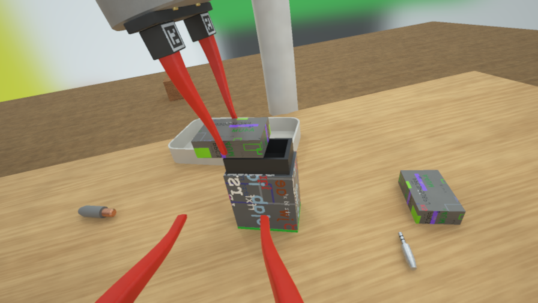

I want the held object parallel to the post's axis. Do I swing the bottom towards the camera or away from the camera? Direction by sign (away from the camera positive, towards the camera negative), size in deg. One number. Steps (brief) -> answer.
If it were straight, the held object would be seen about 60° from end-on
It's seen about 58° from end-on
Its rear end leans 60 - 58 = 2° towards the camera, so its bottom points away from the camera
=> -2

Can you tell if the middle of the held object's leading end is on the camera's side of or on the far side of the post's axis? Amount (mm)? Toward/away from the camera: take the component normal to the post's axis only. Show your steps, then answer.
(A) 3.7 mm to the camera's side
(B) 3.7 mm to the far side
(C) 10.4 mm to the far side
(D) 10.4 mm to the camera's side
Bottom at [235, 145], post at [258, 148]
Gap along the axis ≈ 1.2 mm
Pushed straight on, it lands at [235, 146]
Its miss has a component of 5.9 px away from the camera
Scale that way ≈ 0.57 px/mm
Offset = 5.9 / 0.57 = 10.4 mm
=> C

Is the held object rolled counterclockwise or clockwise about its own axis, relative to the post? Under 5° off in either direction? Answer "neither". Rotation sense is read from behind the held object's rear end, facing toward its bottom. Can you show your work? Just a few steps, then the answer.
Across its bottom, its midline runs from [205, 146] to [267, 145]
Matched to the post, that would run from [205, 146] to [267, 145]
So it's rolled about 0°
=> neither

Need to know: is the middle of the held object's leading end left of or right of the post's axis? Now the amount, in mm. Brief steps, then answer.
Bottom at [235, 145], post at [258, 148]
Gap along the axis ≈ 1.2 mm
Pushed straight on, it lands at [235, 146]
Its miss has a component of 22.3 px left
Scale that way ≈ 1.12 px/mm
Offset = 22.3 / 1.12 = 19.9 mm
=> 19.9 mm left

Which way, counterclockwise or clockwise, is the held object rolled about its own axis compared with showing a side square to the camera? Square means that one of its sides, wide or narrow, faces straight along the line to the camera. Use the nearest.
Clockwise

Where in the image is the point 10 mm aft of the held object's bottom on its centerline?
[232, 136]

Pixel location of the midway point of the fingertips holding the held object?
[232, 141]

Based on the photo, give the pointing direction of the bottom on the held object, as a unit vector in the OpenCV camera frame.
[0.14, 0.81, 0.57]

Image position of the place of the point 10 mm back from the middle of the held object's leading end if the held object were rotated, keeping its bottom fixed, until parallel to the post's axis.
[233, 136]
